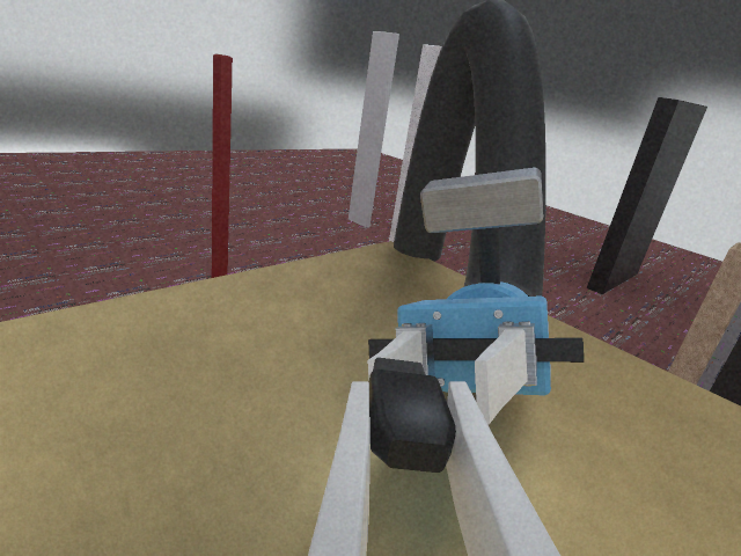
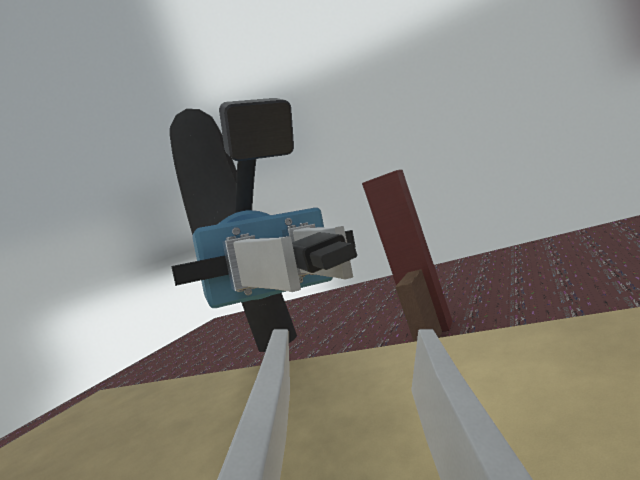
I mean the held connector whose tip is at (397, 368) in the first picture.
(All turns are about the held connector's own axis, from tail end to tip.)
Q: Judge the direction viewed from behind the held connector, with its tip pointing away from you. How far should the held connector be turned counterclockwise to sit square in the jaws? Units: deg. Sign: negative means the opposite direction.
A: 9
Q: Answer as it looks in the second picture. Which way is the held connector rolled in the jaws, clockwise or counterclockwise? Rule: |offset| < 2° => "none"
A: Counterclockwise
